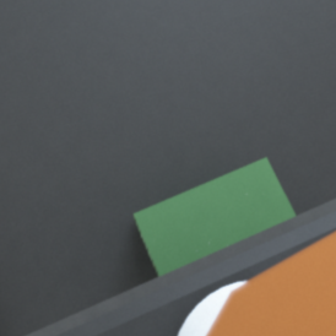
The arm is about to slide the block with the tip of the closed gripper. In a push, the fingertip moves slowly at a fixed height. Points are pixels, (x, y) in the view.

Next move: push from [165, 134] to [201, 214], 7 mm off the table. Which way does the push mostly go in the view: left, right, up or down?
down

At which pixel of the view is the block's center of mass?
[210, 222]

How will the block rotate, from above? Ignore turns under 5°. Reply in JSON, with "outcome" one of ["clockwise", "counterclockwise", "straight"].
{"outcome": "straight"}
